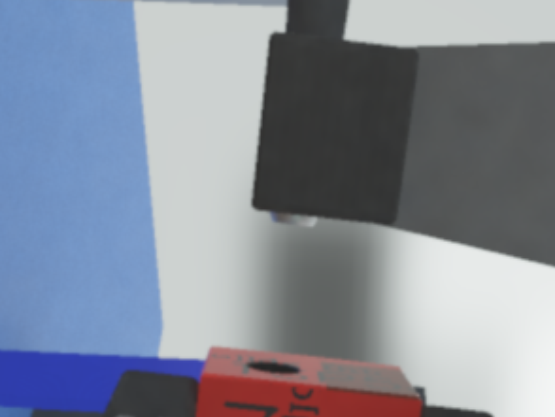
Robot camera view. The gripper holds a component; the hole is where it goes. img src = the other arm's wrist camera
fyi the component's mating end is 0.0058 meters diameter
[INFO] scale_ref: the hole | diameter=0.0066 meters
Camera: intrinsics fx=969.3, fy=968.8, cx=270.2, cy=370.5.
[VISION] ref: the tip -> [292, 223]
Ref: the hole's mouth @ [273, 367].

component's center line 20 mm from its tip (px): [312, 51]
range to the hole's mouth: 12.2 cm
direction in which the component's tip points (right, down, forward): [-0.11, 0.97, 0.20]
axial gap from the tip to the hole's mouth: 0.0182 m
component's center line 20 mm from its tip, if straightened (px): [312, 51]
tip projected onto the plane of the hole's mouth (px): [275, 370]

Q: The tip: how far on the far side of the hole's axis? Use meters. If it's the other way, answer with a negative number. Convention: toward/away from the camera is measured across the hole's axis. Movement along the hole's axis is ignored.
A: -0.0014

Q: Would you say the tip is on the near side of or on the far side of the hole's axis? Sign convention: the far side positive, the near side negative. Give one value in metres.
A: -0.0014

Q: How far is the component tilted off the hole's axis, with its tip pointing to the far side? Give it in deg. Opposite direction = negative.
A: -0.4
